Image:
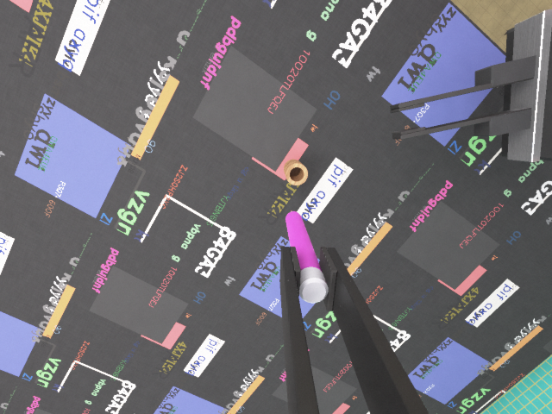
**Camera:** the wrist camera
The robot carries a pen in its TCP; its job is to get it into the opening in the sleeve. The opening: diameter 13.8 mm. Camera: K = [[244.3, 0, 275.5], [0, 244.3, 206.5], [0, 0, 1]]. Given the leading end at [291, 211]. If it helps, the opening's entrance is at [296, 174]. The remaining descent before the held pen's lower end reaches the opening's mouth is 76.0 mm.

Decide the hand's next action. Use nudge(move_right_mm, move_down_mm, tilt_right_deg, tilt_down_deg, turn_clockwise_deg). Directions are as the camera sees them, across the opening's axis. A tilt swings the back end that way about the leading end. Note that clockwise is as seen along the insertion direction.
nudge(11.4, -12.6, 0, 0, 0)
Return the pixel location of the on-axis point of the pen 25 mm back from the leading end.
[295, 224]
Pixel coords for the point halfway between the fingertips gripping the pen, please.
[306, 264]
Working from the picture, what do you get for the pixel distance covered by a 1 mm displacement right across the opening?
1.0
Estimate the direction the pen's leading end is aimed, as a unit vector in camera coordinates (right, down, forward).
[-0.02, -0.29, 0.96]
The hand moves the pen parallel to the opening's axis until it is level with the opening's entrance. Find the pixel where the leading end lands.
[284, 187]
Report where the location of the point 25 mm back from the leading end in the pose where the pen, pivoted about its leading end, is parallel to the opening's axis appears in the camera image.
[295, 224]
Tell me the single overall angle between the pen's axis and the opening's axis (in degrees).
0.0°
